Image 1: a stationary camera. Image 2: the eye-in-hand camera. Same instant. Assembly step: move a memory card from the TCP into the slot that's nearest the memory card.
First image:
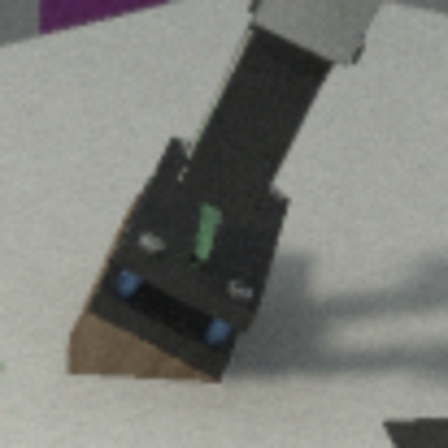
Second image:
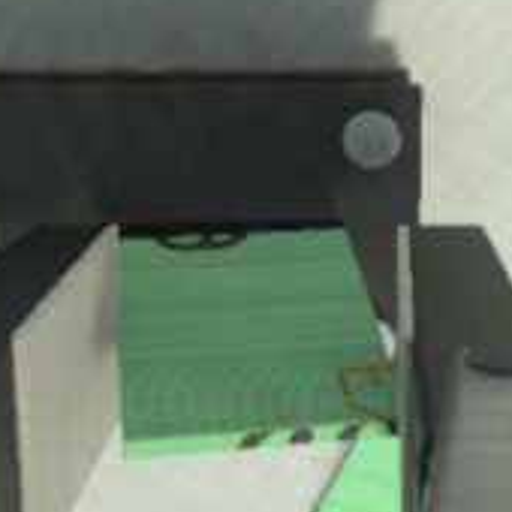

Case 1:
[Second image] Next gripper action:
Tilt the memory card's tail end 7 degrees to the left and 19 degrees toward the top of the picture, pivoting on its leading end. Shift the memory card 1.1 mm to the left. Then slide it straight in.
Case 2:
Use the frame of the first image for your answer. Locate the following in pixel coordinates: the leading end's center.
(206, 244)
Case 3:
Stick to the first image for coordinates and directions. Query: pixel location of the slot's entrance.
(203, 249)
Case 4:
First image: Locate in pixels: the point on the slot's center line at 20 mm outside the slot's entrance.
(245, 176)
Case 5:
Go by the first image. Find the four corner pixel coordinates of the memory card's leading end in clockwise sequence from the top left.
(210, 221), (219, 223), (203, 267), (194, 265)
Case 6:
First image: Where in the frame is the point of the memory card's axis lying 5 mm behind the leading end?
(209, 224)
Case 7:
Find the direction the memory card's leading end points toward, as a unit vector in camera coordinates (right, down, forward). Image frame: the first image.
[-0.16, 0.87, 0.47]
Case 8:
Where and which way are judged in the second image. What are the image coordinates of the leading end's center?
(230, 242)
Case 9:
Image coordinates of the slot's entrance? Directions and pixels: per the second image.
(220, 239)
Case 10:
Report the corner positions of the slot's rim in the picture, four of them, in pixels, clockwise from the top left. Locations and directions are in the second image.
(98, 223), (340, 222), (339, 253), (98, 255)
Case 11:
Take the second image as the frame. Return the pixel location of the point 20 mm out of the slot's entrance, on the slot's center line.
(213, 283)
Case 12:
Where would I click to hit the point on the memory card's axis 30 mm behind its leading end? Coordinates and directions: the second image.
(266, 424)
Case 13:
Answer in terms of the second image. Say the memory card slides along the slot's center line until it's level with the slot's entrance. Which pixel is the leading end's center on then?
(230, 238)
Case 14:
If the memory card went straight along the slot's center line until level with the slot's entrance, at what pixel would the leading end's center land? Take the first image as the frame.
(203, 250)
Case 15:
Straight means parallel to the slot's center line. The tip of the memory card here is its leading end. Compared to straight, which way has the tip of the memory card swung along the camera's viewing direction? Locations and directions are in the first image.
Away from the camera
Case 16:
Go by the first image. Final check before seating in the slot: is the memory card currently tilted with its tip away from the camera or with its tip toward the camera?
It is tilted with its tip 8° away from the camera.
